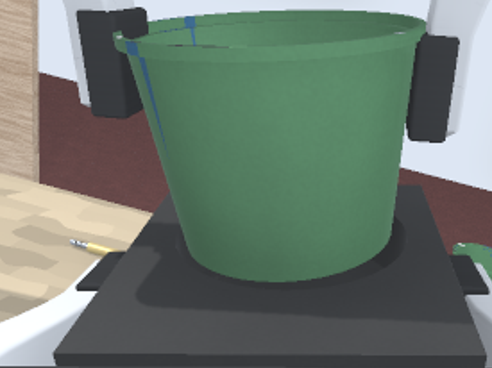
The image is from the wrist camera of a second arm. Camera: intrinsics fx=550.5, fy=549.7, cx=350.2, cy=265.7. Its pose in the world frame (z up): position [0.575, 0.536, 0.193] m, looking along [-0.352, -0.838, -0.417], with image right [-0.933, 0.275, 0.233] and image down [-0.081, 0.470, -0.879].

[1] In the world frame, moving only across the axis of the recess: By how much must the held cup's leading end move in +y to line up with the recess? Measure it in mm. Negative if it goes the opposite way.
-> -6
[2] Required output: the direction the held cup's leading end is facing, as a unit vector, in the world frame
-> [-0.26, 0.00, -0.96]
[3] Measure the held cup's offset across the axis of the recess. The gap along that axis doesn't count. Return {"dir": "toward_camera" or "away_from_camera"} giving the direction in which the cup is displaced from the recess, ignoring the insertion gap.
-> {"dir": "toward_camera"}
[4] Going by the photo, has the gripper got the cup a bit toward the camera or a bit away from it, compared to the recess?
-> A bit toward the camera, 6 mm.
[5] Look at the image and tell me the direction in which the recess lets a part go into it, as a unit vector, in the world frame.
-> [-0.22, 0.00, -0.98]
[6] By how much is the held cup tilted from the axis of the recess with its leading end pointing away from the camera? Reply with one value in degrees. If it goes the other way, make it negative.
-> 0.6
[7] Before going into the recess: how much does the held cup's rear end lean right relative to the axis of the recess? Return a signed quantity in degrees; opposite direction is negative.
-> -2.7
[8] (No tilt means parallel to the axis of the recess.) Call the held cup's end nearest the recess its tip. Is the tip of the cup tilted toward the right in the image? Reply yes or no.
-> yes
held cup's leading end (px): (290, 229)
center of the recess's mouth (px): (293, 231)
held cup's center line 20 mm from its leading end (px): (283, 140)
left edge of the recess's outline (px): (177, 233)
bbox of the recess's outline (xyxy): [176, 190, 406, 289]
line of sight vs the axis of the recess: 64.8°
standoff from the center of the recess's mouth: 3 mm
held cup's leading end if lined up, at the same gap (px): (293, 218)
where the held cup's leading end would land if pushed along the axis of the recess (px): (290, 243)
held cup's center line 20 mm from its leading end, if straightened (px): (287, 139)
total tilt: 2.8°
